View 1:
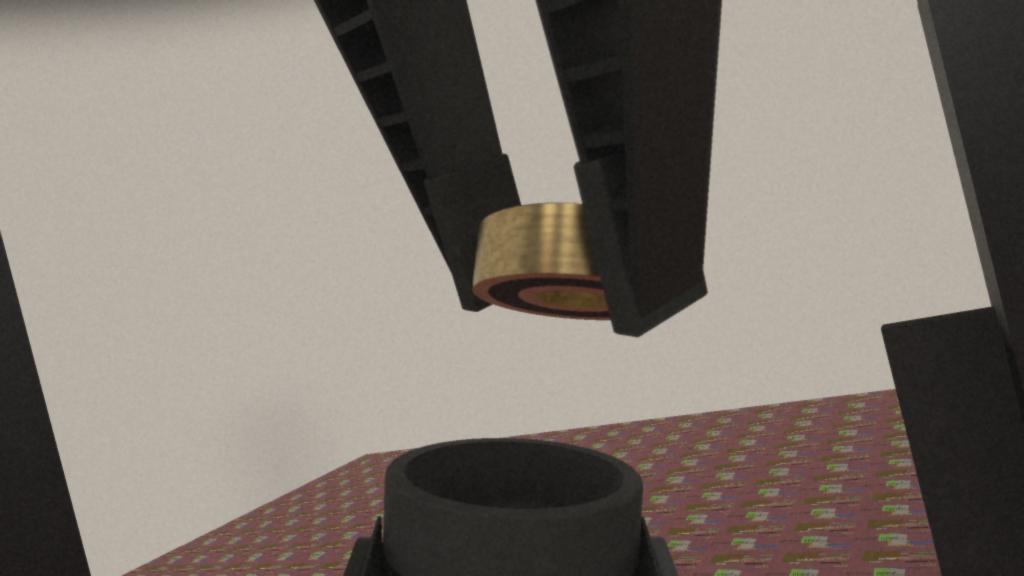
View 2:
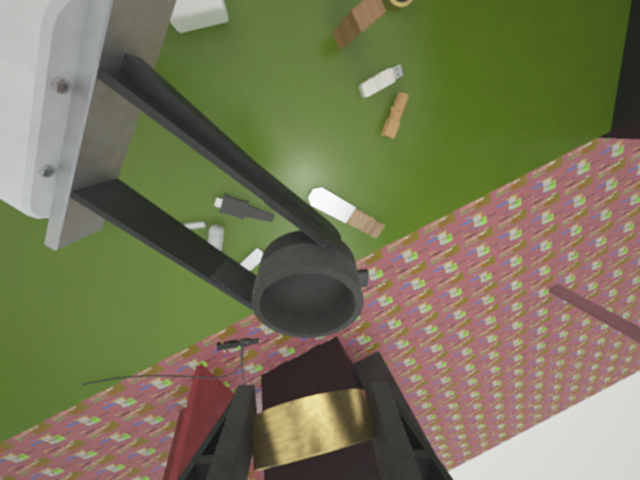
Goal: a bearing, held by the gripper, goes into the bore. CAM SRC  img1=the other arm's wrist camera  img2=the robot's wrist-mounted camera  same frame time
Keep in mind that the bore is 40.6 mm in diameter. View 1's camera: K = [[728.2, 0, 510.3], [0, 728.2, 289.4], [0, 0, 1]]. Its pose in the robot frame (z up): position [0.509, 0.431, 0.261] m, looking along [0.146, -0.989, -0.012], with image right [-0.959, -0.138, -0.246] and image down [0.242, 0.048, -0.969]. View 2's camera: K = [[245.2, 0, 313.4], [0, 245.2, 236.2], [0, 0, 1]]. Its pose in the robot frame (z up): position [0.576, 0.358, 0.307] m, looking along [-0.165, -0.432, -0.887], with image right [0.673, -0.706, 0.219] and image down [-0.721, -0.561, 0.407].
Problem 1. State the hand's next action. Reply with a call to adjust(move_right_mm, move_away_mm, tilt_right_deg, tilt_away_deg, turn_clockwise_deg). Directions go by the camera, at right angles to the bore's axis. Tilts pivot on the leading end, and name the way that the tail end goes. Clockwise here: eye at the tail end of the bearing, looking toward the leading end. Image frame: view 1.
adjust(-10.1, -9.2, -2, -16, 0)
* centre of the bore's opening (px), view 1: (514, 470)
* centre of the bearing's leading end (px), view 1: (573, 299)
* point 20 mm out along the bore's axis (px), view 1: (518, 363)
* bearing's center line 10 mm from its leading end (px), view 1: (577, 250)
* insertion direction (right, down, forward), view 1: [-0.04, 1.00, 0.05]
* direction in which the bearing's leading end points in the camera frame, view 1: [-0.09, 0.97, -0.22]
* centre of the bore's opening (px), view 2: (307, 307)
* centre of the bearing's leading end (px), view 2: (309, 406)
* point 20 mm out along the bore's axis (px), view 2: (307, 353)
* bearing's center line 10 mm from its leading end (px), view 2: (315, 442)
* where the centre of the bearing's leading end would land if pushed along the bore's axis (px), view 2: (309, 326)
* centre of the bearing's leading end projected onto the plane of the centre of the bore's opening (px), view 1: (567, 458)
